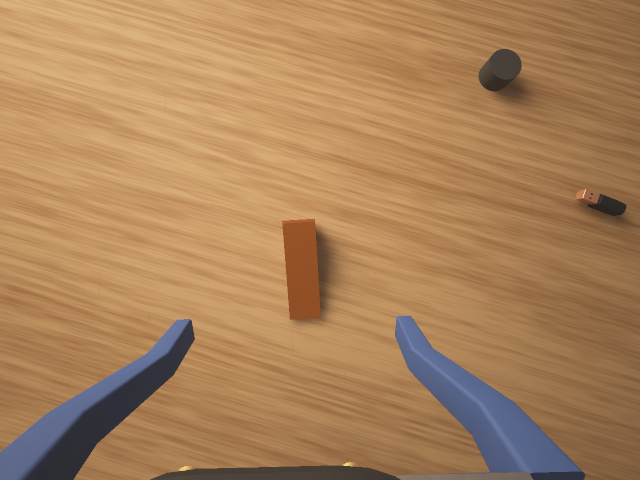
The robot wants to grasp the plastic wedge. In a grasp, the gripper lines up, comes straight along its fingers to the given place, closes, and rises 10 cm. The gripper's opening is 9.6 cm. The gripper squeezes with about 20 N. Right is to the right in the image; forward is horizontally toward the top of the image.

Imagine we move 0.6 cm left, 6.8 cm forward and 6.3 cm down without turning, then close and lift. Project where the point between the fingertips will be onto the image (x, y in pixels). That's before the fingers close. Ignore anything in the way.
(293, 211)

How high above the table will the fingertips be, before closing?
2.4 cm

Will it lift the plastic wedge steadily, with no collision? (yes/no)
no
